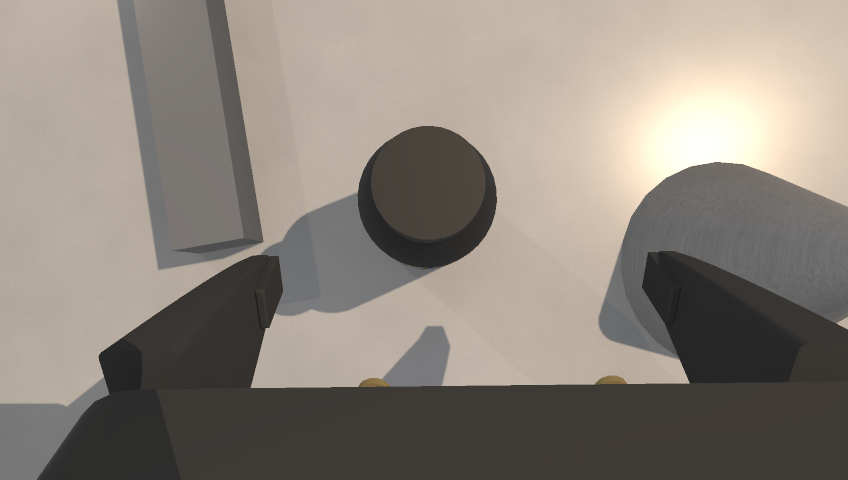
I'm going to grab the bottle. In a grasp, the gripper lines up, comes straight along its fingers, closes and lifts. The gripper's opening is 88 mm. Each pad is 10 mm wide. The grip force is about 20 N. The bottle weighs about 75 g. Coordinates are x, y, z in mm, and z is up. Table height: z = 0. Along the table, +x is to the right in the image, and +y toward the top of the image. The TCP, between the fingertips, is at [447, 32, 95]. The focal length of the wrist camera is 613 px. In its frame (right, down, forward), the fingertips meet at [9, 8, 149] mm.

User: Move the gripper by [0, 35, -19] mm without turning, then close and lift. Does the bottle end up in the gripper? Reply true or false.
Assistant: true

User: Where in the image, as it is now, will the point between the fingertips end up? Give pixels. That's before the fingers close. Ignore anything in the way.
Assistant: [459, 146]
